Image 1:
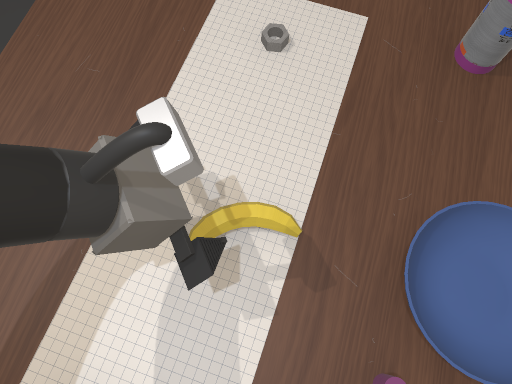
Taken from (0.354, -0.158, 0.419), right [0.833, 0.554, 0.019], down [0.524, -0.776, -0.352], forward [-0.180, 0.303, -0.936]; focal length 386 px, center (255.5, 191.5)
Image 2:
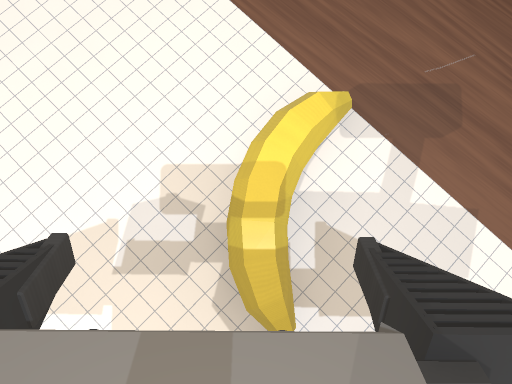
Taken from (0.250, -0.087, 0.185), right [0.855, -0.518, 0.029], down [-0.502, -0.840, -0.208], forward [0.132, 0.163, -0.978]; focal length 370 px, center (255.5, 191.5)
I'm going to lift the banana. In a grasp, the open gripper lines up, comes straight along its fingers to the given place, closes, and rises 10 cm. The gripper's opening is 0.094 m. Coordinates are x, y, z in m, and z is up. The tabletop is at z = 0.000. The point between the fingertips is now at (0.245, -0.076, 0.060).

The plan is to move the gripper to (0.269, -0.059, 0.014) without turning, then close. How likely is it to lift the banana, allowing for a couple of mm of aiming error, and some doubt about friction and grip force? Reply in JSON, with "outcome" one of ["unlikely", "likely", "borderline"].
{"outcome": "borderline"}

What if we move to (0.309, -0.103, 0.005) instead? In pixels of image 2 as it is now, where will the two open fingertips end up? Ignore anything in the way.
(268, 233) and (458, 235)

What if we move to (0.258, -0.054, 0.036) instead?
(105, 187) and (334, 191)

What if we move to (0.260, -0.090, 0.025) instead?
(159, 262) and (379, 265)

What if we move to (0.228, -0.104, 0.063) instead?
(55, 356) and (362, 357)

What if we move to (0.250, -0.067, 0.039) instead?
(99, 223) and (337, 226)

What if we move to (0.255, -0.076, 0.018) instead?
(137, 241) and (347, 244)
